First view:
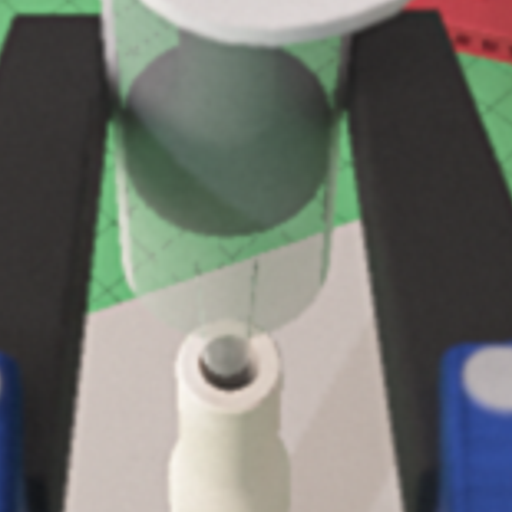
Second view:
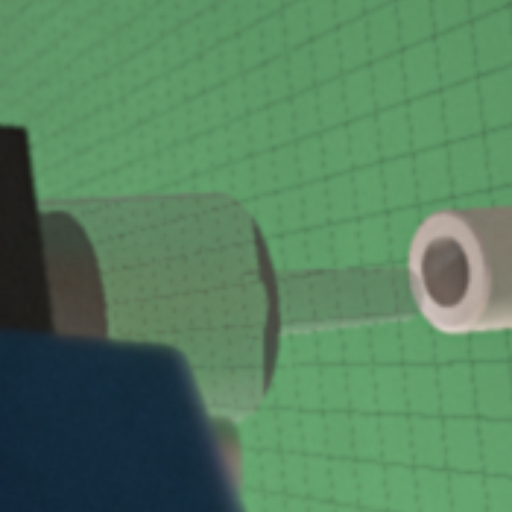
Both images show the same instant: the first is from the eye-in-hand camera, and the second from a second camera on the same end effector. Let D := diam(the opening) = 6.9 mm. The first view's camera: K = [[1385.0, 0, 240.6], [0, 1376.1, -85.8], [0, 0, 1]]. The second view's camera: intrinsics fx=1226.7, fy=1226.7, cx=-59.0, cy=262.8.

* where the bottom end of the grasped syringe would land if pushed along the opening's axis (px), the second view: [456, 289]
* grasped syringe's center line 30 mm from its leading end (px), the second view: [103, 315]
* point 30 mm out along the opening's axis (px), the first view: [229, 194]
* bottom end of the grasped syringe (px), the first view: [226, 355]
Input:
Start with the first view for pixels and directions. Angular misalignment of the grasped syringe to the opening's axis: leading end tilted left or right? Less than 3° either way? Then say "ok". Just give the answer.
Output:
ok
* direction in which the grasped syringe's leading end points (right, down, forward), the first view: [-0.01, 0.75, 0.66]
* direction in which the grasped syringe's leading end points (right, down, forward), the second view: [0.96, -0.05, 0.26]
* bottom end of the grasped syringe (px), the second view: [406, 293]
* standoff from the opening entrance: 5.3 mm
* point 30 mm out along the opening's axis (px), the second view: [152, 292]
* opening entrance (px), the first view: [229, 363]
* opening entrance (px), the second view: [444, 271]
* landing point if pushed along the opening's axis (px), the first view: [226, 381]
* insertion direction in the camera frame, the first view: [0.00, 0.75, 0.66]
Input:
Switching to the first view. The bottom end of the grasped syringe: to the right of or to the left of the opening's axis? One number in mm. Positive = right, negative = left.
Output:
-0.4
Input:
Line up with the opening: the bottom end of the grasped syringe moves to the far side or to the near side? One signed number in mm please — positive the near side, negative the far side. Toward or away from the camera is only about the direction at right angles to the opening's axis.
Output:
-2.3
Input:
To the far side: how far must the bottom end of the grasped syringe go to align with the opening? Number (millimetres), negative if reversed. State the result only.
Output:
2.3
